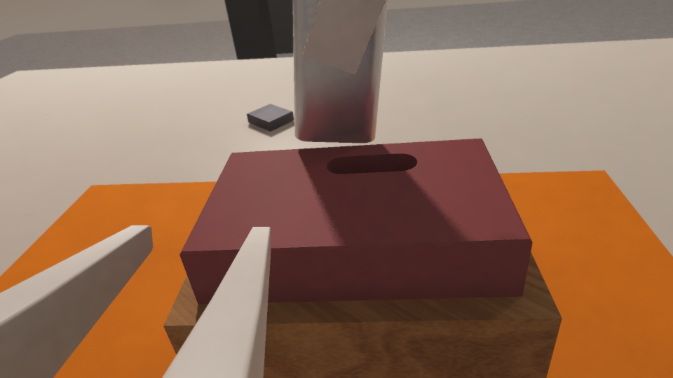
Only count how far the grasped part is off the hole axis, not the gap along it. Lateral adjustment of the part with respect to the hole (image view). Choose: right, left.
Right
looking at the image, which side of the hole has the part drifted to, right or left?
left
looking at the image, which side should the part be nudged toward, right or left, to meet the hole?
right
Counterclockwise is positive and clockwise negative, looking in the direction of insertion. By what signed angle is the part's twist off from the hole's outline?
+4°
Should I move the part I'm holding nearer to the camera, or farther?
I should move it nearer.
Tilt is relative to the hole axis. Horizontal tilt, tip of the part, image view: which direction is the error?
Left
